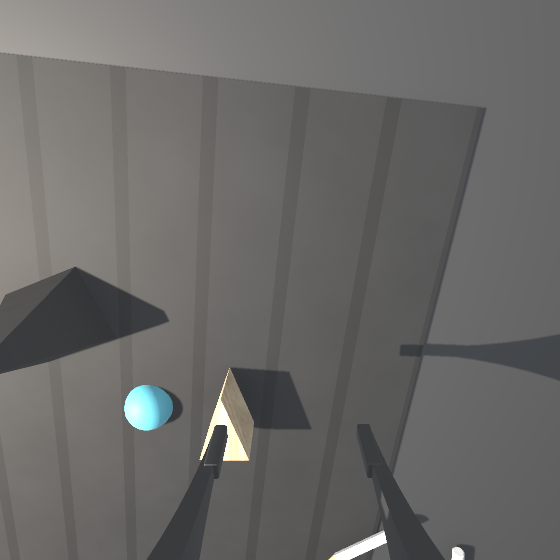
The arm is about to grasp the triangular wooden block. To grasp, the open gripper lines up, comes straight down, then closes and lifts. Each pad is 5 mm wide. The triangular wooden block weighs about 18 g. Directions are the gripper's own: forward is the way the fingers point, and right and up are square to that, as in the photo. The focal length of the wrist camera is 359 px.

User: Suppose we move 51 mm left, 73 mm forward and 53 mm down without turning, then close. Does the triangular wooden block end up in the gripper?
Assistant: Yes
